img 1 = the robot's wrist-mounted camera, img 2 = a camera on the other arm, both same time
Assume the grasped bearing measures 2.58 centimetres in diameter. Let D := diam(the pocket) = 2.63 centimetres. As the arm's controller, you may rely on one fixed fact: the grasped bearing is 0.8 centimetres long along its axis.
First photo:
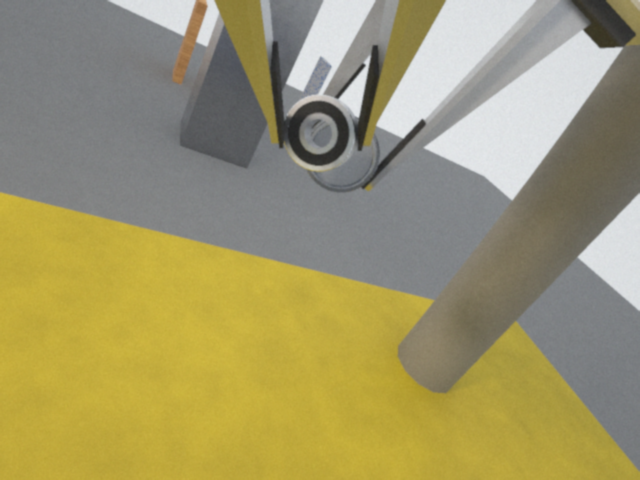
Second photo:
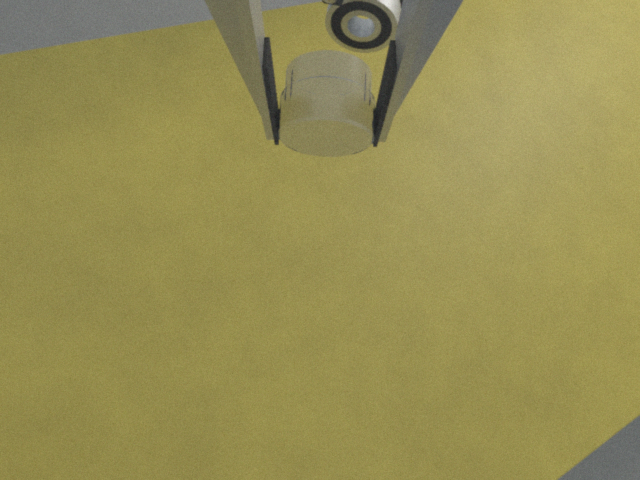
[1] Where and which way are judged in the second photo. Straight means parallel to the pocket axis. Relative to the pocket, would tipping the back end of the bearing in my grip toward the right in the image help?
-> No
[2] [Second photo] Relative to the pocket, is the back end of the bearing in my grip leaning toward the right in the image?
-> Yes
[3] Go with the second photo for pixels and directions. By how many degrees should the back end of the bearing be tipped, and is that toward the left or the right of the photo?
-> 8°, toward the left.
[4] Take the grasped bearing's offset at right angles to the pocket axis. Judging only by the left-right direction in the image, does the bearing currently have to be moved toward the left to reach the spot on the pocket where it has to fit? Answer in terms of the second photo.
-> Yes
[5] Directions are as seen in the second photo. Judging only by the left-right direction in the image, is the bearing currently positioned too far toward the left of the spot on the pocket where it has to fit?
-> No
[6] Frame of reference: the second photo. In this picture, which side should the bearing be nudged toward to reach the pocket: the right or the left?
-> It should be nudged toward the left.
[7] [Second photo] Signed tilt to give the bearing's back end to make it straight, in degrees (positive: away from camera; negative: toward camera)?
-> -7°
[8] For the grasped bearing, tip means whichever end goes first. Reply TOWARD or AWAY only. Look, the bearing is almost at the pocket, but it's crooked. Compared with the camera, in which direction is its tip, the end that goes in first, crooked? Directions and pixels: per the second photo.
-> TOWARD
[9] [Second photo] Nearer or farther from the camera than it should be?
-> nearer
